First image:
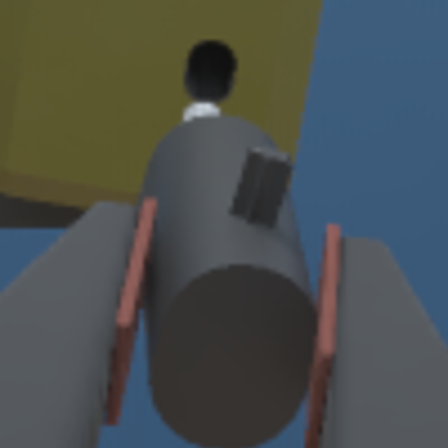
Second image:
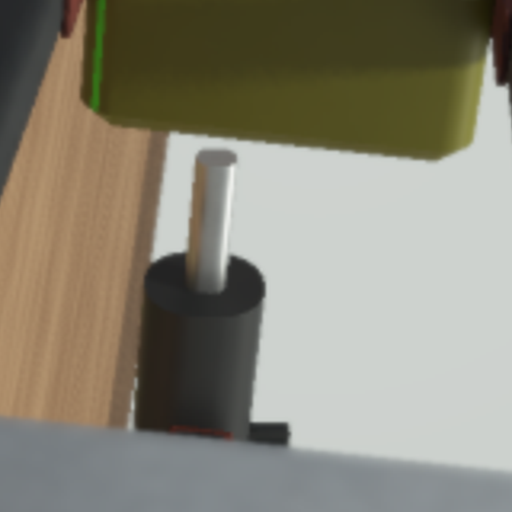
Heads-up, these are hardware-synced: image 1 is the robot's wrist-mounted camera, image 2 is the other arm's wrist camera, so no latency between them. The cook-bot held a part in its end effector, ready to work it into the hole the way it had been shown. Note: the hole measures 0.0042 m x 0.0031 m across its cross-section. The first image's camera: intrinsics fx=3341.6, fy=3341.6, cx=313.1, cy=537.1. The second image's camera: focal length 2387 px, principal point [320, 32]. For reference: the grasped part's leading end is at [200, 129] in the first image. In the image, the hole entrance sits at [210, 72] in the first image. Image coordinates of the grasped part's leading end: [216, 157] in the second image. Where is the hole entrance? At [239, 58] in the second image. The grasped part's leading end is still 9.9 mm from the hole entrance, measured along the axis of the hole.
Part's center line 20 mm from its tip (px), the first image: [215, 230]
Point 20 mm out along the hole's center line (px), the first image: [193, 159]
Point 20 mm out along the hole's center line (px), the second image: [219, 257]
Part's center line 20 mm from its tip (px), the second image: [200, 332]
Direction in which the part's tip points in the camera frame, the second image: [0.10, -0.81, -0.58]
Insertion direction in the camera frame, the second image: [0.10, -0.86, -0.49]
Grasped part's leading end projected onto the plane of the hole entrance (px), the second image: [226, 56]
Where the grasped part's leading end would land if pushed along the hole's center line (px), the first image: [208, 87]
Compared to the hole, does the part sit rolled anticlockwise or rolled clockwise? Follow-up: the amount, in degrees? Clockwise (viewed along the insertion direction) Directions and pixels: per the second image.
7.0 degrees clockwise
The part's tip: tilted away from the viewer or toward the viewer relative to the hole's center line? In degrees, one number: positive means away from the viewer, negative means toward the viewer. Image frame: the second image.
-5.7
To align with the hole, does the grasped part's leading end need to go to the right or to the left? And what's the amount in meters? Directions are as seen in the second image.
0.0011 m right
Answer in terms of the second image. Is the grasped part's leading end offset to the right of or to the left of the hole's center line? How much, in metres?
0.0011 m left
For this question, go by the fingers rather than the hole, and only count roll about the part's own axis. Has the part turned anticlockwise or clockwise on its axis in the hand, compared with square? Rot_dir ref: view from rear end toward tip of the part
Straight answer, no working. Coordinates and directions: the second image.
Clockwise
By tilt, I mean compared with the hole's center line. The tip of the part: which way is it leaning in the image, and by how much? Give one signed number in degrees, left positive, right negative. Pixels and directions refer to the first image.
5.7°
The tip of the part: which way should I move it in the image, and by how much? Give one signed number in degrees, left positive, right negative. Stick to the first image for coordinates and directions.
-5.7°
